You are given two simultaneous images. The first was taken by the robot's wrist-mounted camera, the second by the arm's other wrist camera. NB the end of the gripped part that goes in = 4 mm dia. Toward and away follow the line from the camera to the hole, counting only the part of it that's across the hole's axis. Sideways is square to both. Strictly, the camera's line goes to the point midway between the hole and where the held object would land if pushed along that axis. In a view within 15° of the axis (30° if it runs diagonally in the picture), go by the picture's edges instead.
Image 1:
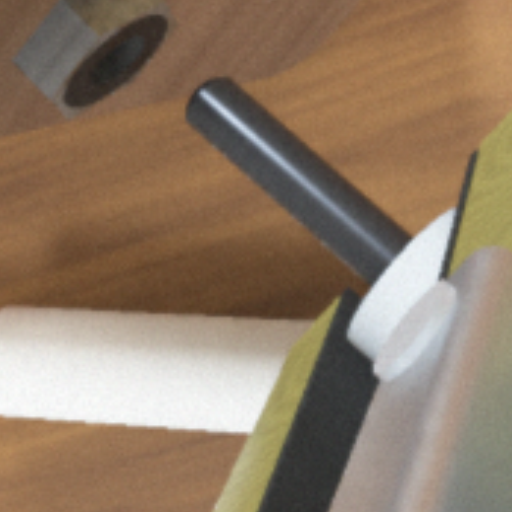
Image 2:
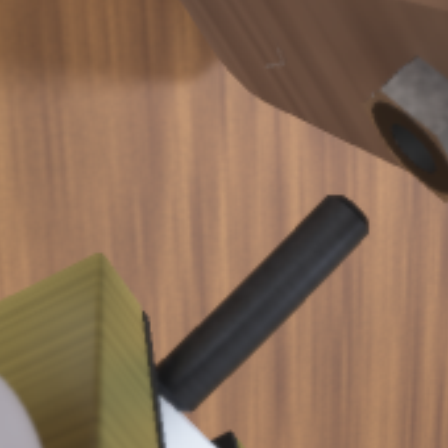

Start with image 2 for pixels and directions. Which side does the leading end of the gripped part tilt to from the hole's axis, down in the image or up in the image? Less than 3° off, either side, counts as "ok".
Up

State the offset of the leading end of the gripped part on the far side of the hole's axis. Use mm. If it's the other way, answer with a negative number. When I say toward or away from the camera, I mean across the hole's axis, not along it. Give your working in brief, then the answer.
Image 2: leading end at [353, 208], hole at [413, 148]
Image 1: leading end at [202, 94], hole at [116, 61]
Let g be the gap along the axis, d the offset away from image 2's camera, and s the offset downward in image 2
s ≈ 0.3 mm
In image 2 it looks 5.8 mm out along the axis: 0.95 g + 0.3 d = 5.8
In image 1 it looks 2.4 mm across the axis (right is positive): 0.88 d + 0.47 s = 2.4
Solving: g = 5.3 mm, d = 2.6 mm
So: 2.6

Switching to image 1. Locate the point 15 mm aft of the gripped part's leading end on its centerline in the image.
[371, 243]

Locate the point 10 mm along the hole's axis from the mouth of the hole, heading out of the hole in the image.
[221, 169]

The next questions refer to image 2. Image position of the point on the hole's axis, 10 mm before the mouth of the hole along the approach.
[303, 245]

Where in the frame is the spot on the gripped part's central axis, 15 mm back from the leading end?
[197, 366]

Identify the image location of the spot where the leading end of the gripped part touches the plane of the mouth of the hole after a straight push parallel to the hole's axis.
[408, 159]

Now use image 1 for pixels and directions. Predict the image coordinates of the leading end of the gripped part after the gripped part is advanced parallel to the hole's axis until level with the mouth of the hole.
[148, 39]

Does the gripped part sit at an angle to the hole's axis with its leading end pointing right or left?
Left

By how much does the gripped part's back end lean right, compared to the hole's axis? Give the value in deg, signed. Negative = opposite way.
4
